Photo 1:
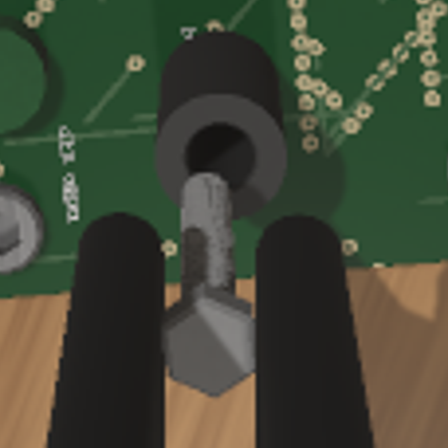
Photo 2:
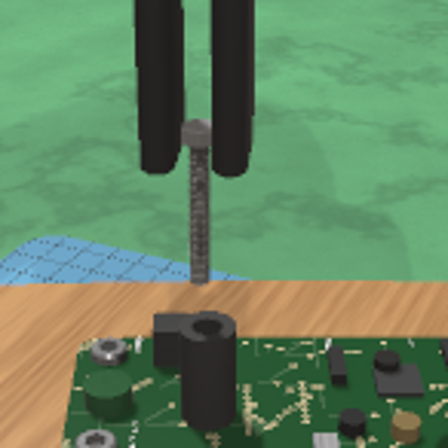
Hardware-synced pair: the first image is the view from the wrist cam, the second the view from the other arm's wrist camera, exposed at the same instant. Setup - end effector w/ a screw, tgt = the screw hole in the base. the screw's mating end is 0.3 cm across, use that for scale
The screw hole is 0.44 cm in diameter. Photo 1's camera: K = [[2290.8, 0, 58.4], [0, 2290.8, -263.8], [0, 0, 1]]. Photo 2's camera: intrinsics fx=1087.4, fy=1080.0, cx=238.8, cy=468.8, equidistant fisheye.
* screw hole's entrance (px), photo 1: [220, 158]
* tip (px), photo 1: [205, 195]
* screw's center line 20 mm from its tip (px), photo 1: [209, 319]
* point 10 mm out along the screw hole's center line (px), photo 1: [221, 209]
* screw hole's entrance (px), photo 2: [207, 326]
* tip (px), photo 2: [200, 281]
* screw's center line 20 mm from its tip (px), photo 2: [199, 152]
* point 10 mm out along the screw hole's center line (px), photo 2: [206, 266]
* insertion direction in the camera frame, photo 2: [0.00, 0.76, 0.65]
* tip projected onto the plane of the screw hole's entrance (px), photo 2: [201, 325]
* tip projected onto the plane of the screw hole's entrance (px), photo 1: [206, 157]

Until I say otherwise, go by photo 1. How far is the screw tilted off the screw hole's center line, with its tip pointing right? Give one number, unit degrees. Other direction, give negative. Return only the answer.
-1

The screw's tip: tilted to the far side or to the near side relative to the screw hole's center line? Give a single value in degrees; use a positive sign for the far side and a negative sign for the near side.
0

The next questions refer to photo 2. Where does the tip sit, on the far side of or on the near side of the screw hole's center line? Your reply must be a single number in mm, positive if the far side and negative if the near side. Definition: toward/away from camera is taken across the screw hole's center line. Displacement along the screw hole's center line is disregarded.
+0.1

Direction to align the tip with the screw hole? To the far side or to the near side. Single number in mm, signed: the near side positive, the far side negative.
+0.1
